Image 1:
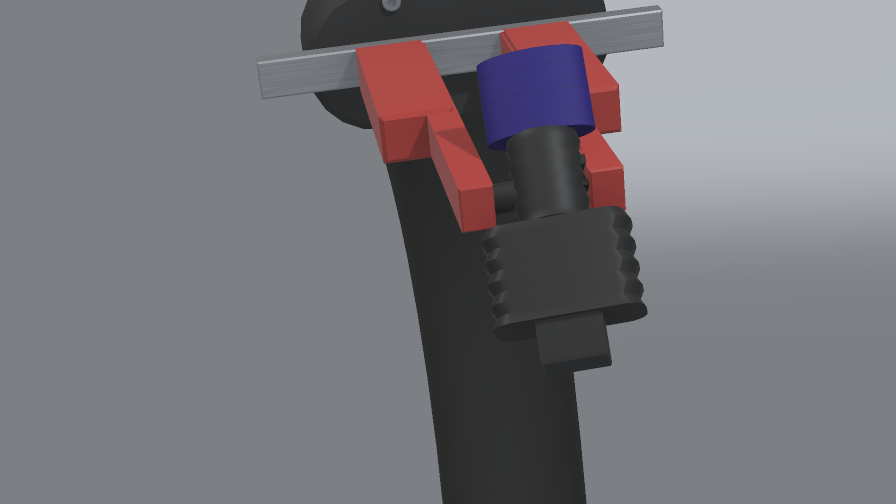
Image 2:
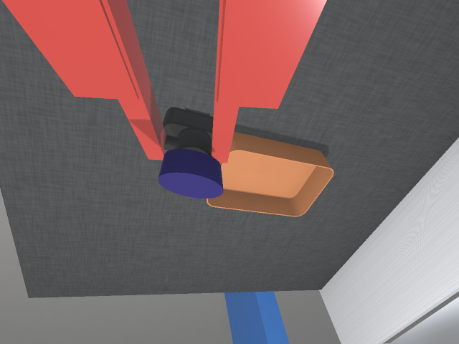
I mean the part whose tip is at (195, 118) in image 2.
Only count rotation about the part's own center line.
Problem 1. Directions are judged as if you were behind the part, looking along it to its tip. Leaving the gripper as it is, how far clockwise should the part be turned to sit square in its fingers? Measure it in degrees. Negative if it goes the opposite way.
-12
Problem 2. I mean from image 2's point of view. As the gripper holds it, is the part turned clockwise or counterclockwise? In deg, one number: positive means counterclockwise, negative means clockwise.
-12
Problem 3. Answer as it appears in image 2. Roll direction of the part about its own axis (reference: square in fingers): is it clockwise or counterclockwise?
clockwise
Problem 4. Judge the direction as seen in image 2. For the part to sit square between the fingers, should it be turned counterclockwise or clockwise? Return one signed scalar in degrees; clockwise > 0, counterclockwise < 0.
-12
